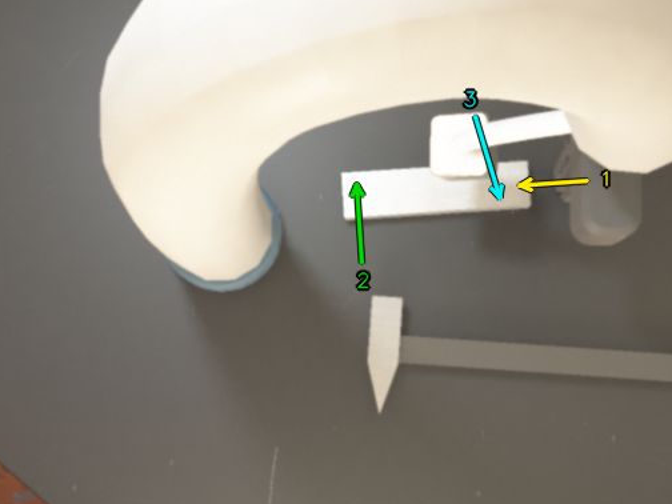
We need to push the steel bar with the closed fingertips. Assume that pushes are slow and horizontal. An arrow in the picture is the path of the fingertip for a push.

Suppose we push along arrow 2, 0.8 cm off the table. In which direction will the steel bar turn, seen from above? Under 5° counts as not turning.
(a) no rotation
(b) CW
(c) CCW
b
